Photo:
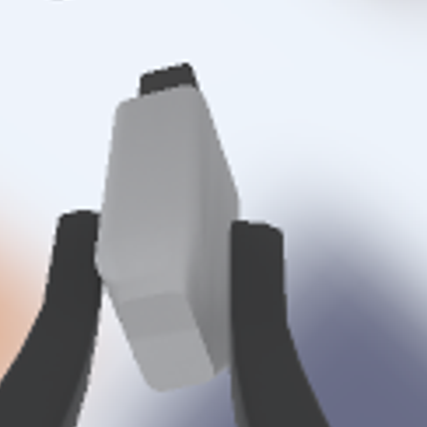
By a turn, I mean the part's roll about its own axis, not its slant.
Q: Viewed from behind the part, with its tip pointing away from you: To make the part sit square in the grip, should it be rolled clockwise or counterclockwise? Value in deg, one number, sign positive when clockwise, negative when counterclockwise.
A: 20
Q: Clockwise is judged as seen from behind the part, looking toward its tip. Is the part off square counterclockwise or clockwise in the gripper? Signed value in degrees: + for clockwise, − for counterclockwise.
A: -20
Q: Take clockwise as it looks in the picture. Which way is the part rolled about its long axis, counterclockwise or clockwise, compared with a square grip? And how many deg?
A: 20 deg counterclockwise
